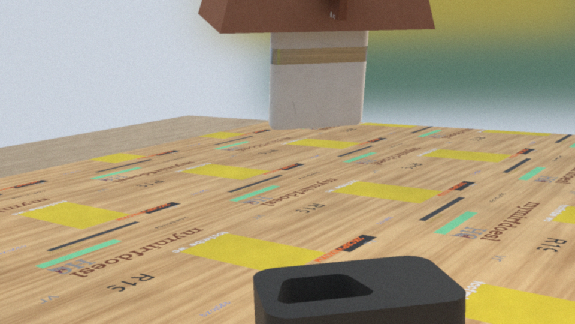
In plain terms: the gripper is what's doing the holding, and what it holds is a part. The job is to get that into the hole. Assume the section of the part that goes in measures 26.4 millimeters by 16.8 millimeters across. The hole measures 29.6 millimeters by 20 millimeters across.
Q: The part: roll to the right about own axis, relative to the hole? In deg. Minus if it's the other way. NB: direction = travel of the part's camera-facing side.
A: +6.7
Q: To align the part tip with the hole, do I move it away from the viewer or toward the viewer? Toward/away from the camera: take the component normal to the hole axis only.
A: away
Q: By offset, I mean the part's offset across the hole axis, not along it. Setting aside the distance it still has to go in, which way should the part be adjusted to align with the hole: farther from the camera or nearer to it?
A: Farther
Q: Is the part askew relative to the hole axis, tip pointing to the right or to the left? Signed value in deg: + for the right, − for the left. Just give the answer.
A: -4.1
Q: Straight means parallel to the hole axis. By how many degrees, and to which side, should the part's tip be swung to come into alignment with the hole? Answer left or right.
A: 4.1 degrees, right
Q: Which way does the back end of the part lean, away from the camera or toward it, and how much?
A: Toward the camera, 9.8 degrees.
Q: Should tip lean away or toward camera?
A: toward
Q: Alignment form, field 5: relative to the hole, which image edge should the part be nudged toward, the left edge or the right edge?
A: Right edge
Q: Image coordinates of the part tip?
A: (308, 118)
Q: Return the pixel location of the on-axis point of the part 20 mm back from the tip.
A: (311, 47)
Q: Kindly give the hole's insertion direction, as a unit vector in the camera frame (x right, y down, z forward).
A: [0.03, 0.98, 0.19]
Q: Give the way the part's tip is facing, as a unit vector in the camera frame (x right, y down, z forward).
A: [-0.03, 0.93, 0.36]
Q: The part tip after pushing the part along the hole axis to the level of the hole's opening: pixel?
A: (313, 303)
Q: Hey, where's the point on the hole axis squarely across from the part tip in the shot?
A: (316, 112)
